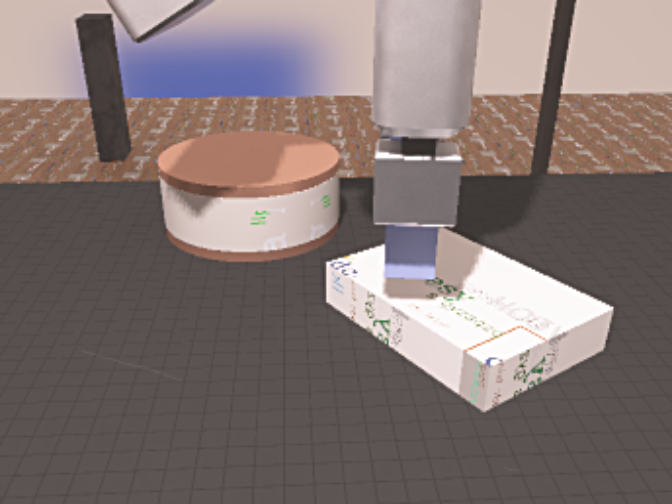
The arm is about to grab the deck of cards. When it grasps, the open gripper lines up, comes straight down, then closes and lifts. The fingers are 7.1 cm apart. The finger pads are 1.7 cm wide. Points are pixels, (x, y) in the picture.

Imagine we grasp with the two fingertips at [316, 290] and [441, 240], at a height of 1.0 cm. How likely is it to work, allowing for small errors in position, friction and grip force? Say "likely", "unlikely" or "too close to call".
too close to call
